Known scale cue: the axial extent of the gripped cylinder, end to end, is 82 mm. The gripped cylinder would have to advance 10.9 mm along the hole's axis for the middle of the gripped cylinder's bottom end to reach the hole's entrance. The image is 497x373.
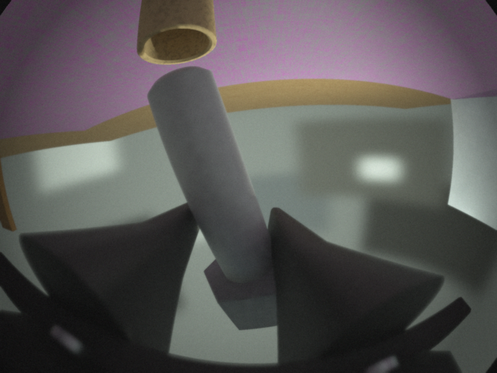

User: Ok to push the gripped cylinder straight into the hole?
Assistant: No. Swing the gripped cylinder's back end 12.6° to the left, pivoting on its leading end. Then slide it straight in.

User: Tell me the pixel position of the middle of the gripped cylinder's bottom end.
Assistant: [178, 80]

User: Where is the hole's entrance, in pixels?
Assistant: [176, 48]

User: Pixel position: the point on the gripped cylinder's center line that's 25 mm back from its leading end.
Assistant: [206, 160]

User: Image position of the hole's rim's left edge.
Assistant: [144, 53]

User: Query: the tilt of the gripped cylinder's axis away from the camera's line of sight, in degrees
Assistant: 68.6

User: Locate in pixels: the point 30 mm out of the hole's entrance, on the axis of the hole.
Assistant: [184, 144]

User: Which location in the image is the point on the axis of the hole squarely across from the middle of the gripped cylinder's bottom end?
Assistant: [178, 80]

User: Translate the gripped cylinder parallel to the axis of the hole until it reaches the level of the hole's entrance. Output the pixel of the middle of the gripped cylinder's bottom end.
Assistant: [176, 48]

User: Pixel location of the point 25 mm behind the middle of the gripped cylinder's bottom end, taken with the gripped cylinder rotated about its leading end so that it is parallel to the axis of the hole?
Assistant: [188, 165]
